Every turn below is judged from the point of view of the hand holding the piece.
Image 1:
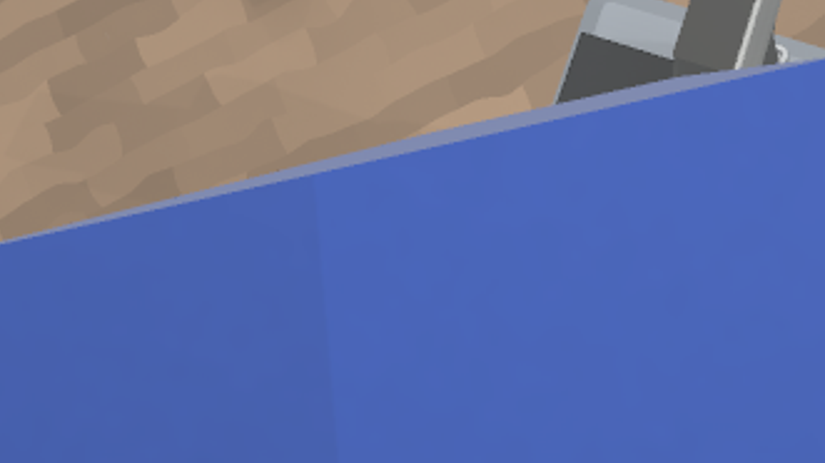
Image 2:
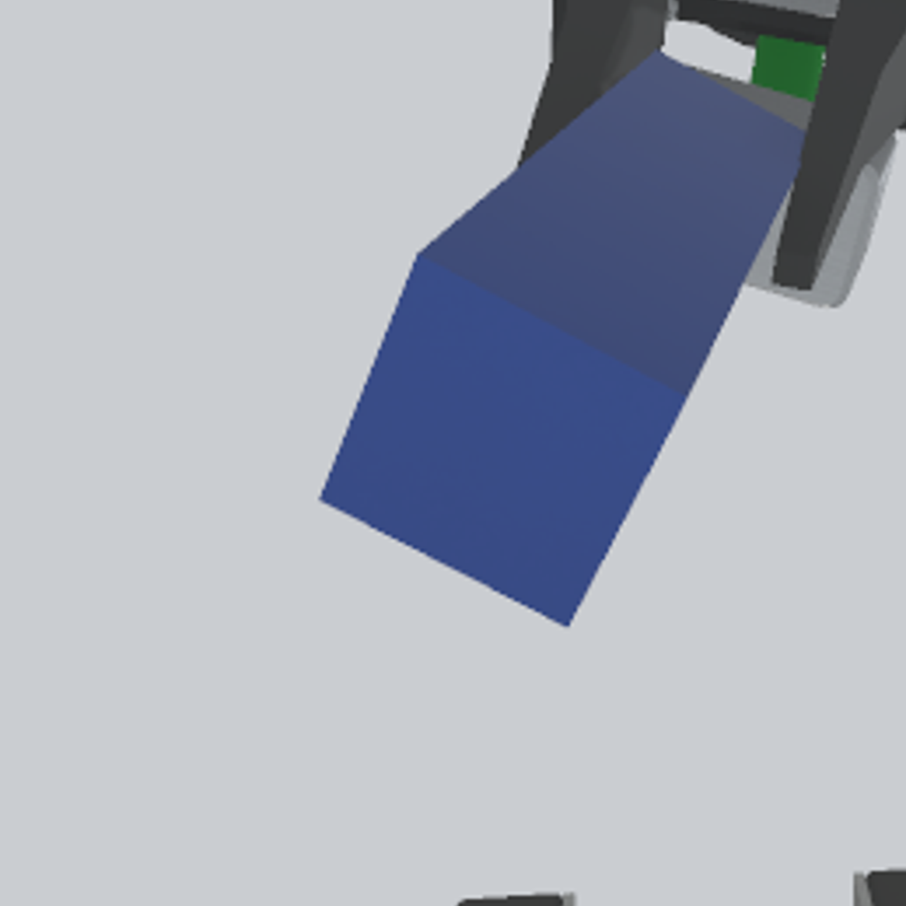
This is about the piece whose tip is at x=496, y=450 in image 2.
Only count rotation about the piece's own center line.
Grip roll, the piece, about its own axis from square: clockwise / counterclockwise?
Counterclockwise
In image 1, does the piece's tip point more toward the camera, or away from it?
Away
